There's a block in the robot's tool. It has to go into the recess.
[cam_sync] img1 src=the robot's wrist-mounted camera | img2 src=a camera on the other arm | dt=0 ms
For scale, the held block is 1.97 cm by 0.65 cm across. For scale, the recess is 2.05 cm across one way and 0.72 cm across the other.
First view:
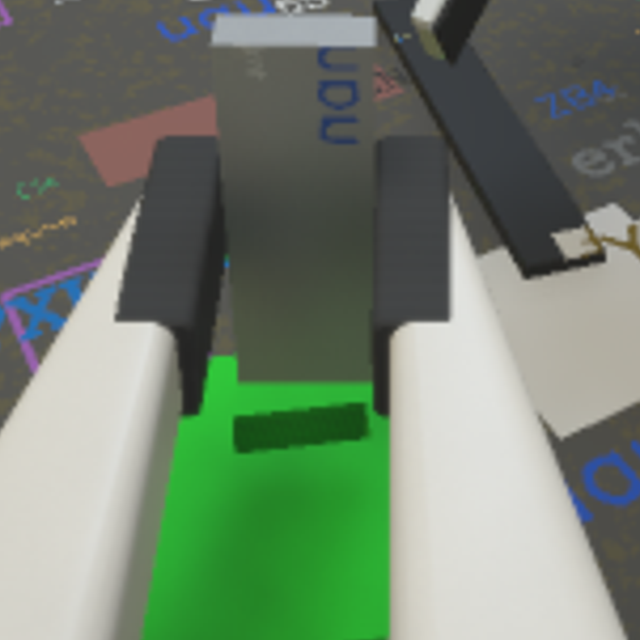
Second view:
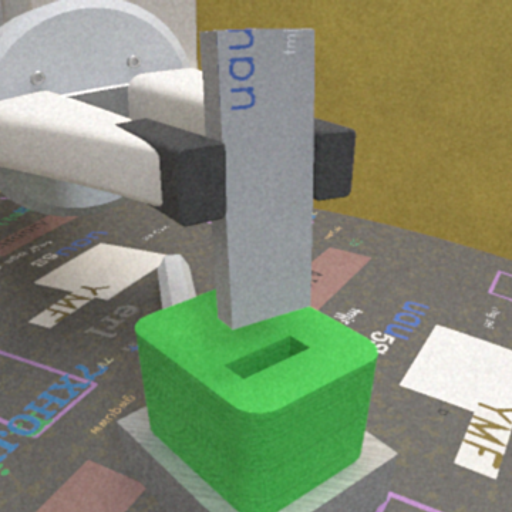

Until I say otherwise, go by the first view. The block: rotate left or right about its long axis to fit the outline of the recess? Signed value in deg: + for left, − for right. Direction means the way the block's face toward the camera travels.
-8
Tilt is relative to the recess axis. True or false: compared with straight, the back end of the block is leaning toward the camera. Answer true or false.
true
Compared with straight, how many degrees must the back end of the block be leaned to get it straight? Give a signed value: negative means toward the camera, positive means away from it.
+3°
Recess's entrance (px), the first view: x=301, y=427
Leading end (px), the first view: x=307, y=366
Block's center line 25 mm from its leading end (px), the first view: x=302, y=241
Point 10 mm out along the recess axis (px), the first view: x=299, y=380
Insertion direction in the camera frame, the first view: [0.00, 0.87, 0.50]
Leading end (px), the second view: x=264, y=311
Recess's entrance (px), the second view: x=268, y=356
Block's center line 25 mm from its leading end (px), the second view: x=262, y=202
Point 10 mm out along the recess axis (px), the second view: x=269, y=319
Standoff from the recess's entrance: 12 mm
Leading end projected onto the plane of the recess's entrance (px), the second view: x=264, y=358
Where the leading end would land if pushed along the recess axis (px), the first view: x=310, y=425
